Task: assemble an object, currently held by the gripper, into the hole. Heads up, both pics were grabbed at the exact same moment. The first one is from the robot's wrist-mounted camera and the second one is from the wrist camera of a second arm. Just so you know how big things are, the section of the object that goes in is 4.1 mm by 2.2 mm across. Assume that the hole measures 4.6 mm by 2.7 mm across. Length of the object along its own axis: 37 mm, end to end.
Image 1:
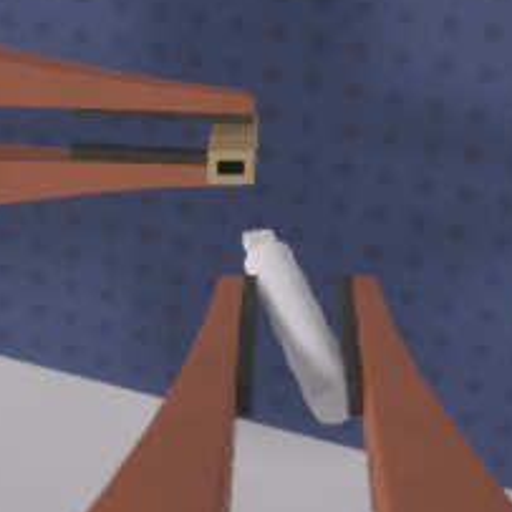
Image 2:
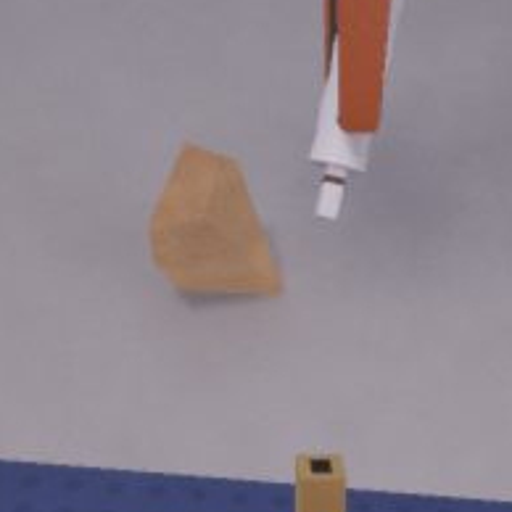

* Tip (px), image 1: [257, 236]
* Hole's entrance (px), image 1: [231, 167]
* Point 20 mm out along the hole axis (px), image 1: [225, 210]
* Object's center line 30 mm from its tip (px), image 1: [320, 367]
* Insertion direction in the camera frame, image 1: [-0.04, -0.34, 0.94]
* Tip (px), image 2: [325, 218]
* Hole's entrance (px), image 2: [320, 466]
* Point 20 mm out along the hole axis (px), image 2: [324, 313]
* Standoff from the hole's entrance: 30.2 mm
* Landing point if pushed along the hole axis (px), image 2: [319, 450]
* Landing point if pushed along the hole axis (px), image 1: [260, 169]
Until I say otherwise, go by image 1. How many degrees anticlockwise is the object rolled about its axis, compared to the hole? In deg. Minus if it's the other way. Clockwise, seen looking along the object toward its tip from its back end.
0.0
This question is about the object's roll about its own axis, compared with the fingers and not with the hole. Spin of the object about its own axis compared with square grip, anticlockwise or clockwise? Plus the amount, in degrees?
Clockwise, 2.0°
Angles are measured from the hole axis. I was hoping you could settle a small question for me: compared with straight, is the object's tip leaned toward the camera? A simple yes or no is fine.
Yes
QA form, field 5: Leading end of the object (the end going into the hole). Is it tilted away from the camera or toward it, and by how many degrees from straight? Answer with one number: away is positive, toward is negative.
-12.0°
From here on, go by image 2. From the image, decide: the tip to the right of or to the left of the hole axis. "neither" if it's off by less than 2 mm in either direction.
neither
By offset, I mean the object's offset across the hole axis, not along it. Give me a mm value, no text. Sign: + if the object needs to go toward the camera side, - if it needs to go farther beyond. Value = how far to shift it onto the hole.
5.0
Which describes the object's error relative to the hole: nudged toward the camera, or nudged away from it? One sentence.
It's nudged away from the camera.
